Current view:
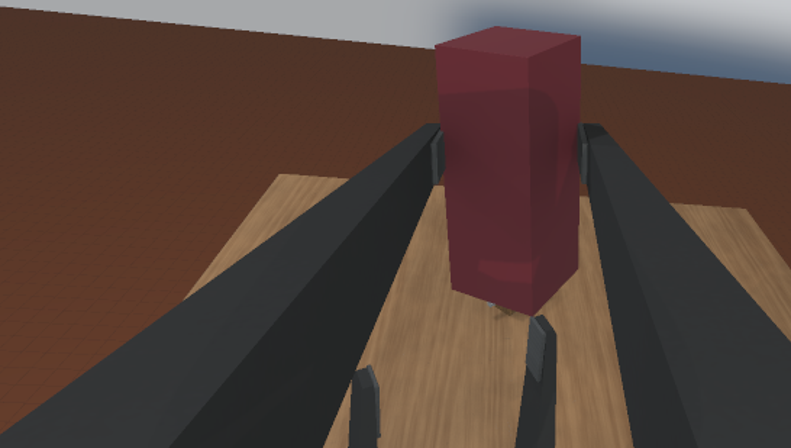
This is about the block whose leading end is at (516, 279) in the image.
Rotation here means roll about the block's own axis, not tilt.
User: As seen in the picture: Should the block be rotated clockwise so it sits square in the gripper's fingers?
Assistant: no

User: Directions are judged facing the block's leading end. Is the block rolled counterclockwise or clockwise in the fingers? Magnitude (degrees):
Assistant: 30° counterclockwise

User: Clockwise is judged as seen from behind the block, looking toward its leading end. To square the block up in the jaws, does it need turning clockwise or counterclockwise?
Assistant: counterclockwise
